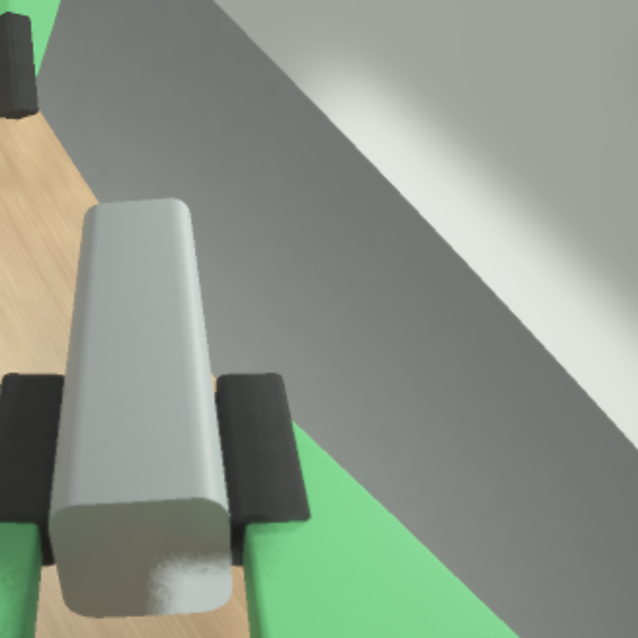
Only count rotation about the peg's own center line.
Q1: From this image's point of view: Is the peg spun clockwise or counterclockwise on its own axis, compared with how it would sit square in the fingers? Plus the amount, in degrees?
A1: 5° counterclockwise

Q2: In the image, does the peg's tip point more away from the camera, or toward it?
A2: Away

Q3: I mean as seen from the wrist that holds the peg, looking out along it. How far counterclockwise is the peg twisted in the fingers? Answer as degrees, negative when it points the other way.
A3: 5
